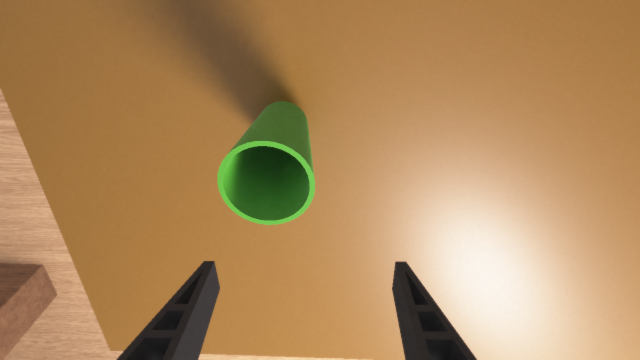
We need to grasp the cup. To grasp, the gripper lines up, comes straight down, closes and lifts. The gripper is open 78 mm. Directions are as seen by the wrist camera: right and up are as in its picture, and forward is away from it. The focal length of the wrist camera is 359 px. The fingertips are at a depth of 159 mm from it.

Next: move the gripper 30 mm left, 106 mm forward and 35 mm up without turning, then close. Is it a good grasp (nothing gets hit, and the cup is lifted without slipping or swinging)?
Yes
